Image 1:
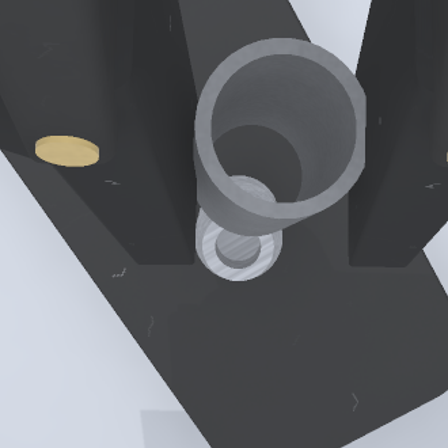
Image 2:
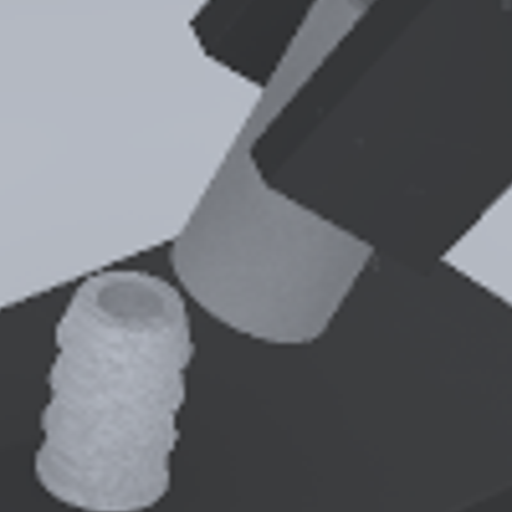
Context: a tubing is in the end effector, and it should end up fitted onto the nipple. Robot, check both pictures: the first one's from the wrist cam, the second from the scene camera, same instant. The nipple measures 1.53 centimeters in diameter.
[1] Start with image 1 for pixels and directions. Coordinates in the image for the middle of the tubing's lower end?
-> (252, 175)
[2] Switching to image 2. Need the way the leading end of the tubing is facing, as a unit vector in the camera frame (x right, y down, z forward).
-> [-0.35, 0.72, 0.60]
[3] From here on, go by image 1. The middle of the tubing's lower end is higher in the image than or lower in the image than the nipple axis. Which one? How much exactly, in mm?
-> Higher, 12 mm
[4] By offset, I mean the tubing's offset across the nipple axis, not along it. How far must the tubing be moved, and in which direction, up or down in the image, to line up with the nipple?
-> 12 mm down
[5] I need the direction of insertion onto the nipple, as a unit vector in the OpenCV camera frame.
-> [-0.02, -0.36, 0.93]
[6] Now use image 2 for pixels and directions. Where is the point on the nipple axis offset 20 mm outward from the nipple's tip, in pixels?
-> (156, 149)
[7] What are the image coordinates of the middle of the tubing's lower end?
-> (248, 287)
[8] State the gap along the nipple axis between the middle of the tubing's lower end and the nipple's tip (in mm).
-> 3 mm
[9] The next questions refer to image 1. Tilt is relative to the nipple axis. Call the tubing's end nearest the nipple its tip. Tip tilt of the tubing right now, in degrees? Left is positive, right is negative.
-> +4.6°
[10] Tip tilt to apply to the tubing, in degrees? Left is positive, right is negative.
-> -4.6°
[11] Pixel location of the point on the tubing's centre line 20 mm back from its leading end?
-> (265, 156)
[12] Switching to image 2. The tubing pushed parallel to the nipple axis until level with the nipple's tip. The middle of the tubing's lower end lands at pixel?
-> (243, 312)
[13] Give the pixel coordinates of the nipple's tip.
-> (130, 301)
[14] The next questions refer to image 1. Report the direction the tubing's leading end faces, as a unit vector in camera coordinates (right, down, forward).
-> [-0.10, -0.07, 0.99]
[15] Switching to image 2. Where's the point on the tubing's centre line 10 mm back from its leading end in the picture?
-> (289, 219)
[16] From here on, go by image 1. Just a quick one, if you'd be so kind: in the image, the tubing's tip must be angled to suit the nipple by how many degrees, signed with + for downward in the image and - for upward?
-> -16.8°
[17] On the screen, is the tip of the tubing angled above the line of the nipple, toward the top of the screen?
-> No
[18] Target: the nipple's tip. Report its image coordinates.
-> (238, 246)
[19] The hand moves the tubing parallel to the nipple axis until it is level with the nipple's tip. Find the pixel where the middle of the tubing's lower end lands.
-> (252, 171)
